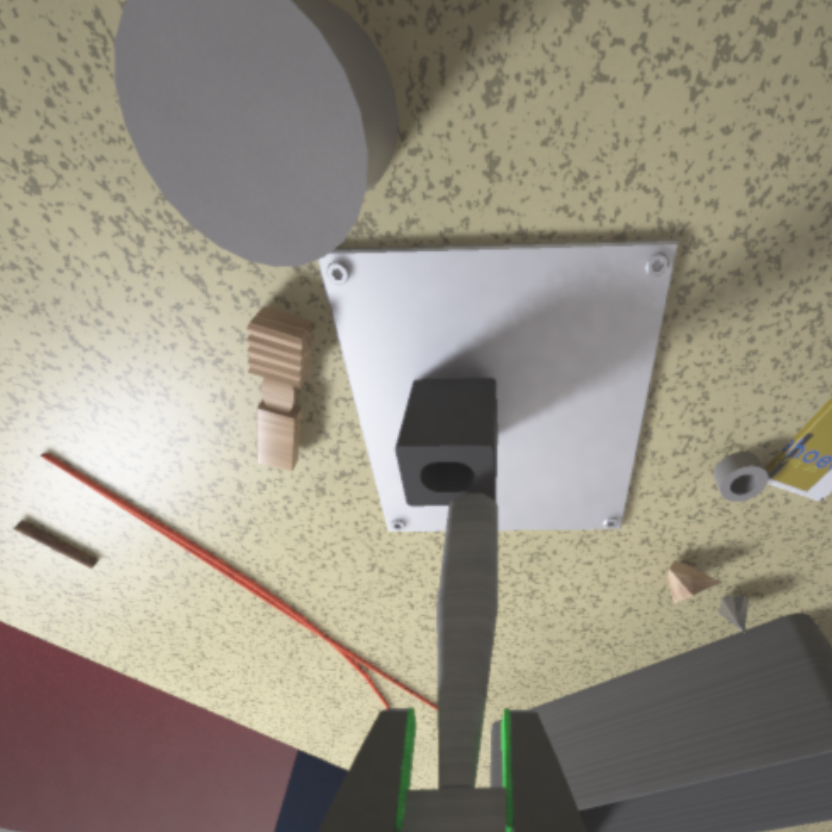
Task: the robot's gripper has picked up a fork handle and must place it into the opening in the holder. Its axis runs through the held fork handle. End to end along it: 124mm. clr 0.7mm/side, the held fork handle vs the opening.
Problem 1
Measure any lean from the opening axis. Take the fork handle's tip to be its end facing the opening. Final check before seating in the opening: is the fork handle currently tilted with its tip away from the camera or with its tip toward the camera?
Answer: It is tilted with its tip 3° away from the camera.

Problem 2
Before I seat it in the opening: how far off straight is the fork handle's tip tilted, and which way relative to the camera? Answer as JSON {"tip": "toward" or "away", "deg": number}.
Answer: {"tip": "away", "deg": 3}

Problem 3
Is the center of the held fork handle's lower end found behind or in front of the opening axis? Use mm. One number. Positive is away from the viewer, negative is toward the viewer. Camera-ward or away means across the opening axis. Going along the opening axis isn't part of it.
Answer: 7.0

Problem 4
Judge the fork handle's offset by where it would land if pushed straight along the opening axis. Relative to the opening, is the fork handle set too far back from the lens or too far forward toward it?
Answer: Too far back from the lens, 7.0 mm.

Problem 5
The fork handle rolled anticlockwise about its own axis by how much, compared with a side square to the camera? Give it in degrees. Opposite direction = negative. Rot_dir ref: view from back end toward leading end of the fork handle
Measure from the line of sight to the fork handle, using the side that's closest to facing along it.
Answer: 9

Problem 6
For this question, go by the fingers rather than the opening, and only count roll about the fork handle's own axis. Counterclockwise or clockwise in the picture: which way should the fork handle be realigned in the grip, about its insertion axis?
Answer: clockwise

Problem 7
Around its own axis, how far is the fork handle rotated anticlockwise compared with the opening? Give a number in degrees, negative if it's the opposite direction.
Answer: 3

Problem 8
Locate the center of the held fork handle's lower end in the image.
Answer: (473,501)

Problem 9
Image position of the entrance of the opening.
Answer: (447,477)

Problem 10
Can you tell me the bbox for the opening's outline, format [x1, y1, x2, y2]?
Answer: [420, 461, 475, 492]

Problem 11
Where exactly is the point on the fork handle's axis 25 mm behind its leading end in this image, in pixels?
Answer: (470,558)

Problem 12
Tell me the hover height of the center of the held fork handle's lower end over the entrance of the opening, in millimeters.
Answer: 1.5

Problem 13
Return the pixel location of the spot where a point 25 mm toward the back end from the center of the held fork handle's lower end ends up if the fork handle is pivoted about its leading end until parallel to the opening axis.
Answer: (469,560)

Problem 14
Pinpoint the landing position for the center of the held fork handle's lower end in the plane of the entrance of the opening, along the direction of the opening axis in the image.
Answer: (473,498)
